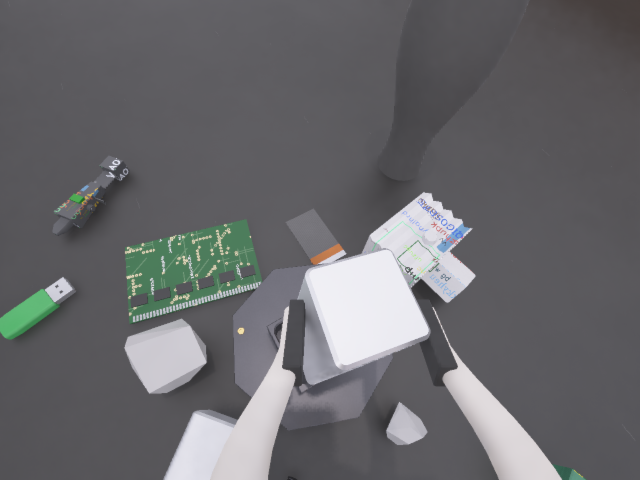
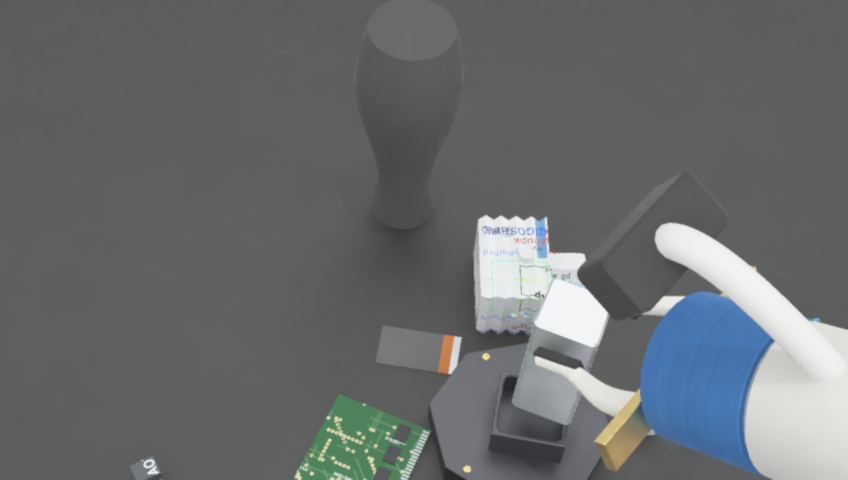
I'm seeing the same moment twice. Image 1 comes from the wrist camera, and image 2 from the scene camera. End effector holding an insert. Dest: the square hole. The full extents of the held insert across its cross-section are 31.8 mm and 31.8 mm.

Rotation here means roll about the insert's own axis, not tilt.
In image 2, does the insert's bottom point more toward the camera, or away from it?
away

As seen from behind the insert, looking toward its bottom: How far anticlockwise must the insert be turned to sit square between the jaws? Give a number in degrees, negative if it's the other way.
-19.7

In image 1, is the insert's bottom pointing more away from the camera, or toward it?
away
